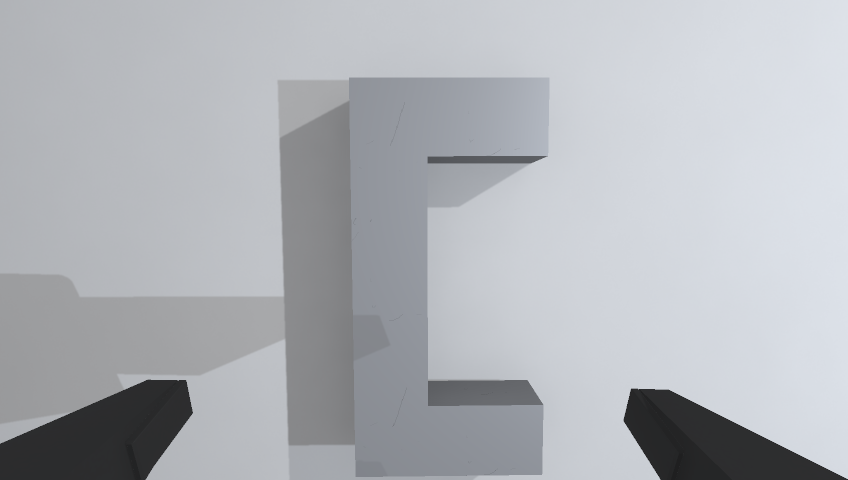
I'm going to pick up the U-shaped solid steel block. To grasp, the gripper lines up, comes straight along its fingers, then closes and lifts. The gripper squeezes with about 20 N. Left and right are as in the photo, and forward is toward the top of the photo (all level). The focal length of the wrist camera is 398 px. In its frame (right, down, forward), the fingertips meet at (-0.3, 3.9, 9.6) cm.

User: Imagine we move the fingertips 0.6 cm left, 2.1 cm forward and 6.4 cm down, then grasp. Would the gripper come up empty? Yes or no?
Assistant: No

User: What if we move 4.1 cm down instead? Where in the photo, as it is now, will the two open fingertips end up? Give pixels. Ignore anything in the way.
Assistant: (259, 340) and (564, 346)

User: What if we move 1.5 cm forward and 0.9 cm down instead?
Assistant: (208, 322) and (610, 331)
